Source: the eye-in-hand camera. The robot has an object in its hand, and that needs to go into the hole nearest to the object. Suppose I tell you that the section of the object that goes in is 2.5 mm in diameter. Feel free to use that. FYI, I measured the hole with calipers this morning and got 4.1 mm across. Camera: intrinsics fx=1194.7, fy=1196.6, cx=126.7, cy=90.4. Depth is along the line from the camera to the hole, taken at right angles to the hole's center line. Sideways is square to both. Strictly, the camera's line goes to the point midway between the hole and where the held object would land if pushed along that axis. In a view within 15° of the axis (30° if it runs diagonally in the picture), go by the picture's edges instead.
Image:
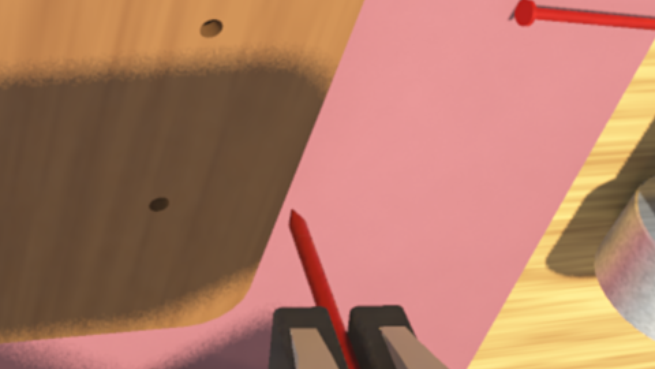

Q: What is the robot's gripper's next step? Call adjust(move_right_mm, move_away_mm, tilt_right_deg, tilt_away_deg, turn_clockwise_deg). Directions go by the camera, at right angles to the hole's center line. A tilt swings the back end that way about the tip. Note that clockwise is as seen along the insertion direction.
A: adjust(-0.1, -0.1, 2, 21, 0)

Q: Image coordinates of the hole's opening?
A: [211, 28]

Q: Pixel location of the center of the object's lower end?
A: [292, 209]

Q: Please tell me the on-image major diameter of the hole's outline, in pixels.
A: 24 px

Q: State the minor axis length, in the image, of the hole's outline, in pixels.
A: 17 px

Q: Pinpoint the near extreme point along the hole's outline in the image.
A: [207, 20]

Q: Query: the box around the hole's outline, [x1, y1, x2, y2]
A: [199, 19, 222, 37]

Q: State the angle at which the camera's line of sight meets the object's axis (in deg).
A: 33°

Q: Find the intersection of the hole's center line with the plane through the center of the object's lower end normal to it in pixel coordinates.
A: [291, 209]

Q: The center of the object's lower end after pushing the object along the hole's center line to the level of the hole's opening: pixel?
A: [212, 28]
